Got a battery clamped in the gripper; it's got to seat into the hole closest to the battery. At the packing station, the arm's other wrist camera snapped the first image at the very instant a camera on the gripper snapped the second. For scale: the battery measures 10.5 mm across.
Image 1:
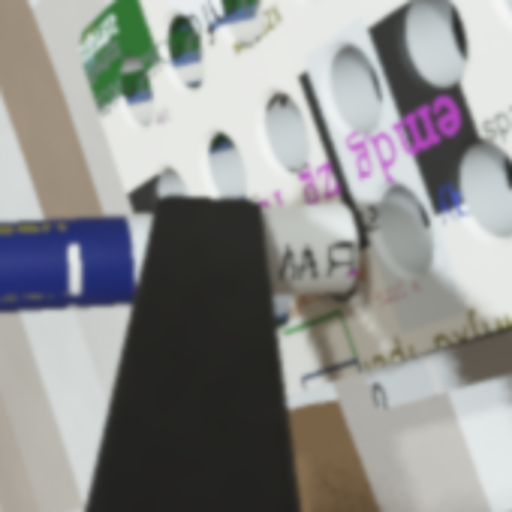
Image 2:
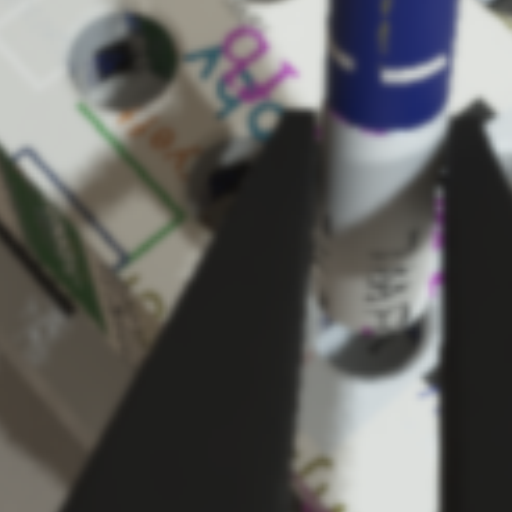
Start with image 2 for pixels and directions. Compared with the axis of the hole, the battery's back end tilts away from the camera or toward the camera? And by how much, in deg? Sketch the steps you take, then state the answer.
If it were straight, the battery would be seen about 19° from end-on
It's seen about 39° from end-on
Its back end leans 39 - 19 = 20° away from the camera, so its tip points toward the camera
Final answer: Away, 20°
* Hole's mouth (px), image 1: (401, 230)
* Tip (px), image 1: (345, 247)
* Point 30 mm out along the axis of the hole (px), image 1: (189, 296)
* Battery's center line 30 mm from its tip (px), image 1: (96, 261)
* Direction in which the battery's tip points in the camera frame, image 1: [0.98, -0.05, 0.18]
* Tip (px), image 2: (370, 290)
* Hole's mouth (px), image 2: (368, 319)
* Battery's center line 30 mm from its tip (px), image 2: (388, 58)
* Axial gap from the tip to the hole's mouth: 8.2 mm
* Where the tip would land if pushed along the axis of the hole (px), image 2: (368, 318)
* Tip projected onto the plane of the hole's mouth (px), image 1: (400, 230)
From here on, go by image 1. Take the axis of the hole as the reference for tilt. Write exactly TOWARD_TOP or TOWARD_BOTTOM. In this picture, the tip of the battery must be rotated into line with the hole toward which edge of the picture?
TOWARD_TOP
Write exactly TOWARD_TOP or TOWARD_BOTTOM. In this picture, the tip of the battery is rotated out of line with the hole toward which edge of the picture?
TOWARD_BOTTOM
